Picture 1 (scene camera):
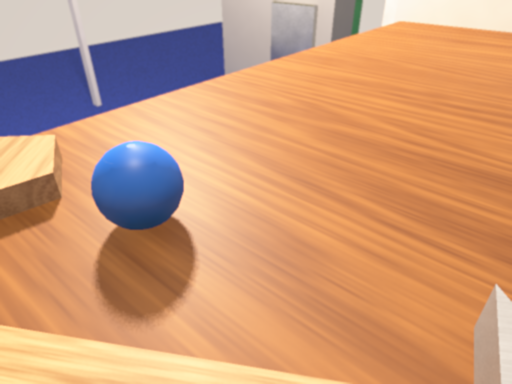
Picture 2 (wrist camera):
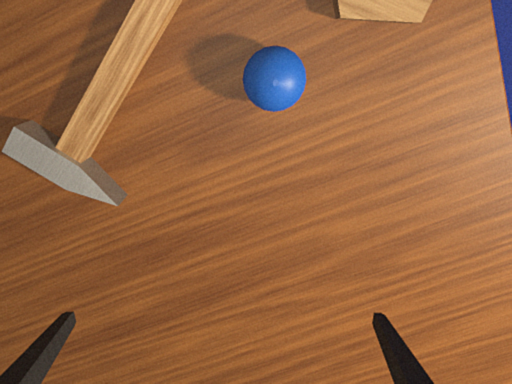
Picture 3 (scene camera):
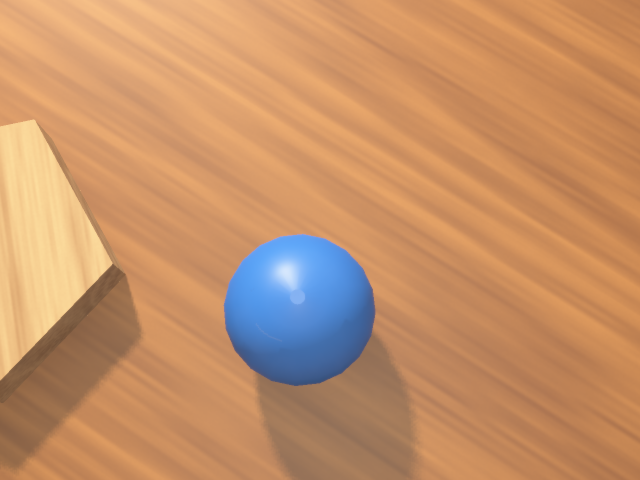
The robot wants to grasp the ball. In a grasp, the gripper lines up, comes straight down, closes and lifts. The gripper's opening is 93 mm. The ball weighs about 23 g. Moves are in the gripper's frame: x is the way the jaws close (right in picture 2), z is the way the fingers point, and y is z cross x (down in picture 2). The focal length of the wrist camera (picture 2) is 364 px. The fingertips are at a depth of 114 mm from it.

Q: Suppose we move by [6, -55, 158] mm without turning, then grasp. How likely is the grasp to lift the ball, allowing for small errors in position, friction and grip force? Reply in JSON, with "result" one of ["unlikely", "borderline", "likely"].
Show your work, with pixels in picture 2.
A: Open fingertips: [179, 80] and [320, 81]
Their height above the table: 25 mm
Way in: clear.
The fingers overlap it by 17 mm from their tips.
Width at the pads: 40 mm
Once gripped, the pads press on it about 10° from head-on.
Weight: about 23 g
Center of mass: [274, 79], 1 mm horizontally from the middle of where it's gripped
The pads can hold that.
Answer: {"result": "likely"}

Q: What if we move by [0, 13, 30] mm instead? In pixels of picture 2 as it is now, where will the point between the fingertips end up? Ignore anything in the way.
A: [231, 290]

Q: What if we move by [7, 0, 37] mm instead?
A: [248, 253]

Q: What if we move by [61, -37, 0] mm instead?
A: [442, 211]

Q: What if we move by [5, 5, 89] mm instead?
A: [247, 210]

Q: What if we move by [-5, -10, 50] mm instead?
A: [221, 216]
